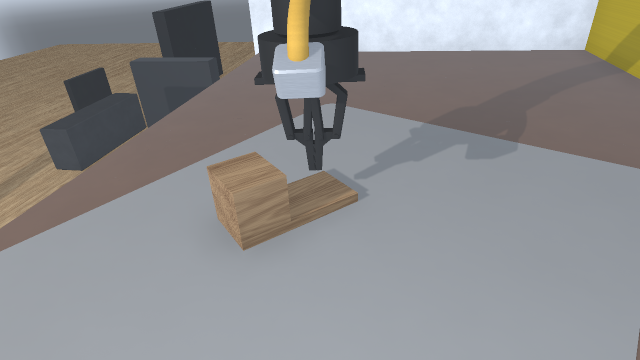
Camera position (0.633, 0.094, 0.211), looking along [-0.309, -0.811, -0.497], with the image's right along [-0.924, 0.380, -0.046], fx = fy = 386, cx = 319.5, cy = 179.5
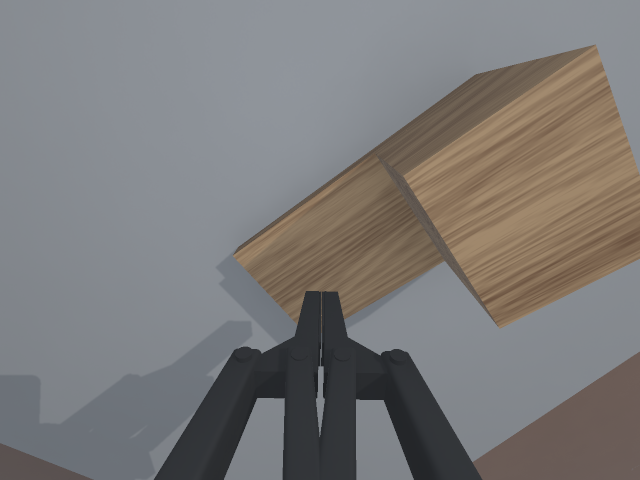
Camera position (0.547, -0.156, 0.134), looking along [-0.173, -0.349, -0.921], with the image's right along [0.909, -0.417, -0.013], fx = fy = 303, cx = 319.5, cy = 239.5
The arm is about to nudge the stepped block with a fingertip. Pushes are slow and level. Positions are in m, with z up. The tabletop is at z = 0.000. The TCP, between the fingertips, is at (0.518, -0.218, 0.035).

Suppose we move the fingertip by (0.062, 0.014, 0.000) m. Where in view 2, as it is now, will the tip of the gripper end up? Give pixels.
(471, 207)

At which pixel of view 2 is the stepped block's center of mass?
(446, 205)

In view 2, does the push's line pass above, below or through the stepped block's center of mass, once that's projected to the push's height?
Through it

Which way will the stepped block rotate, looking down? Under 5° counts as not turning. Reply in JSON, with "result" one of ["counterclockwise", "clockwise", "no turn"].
{"result": "no turn"}
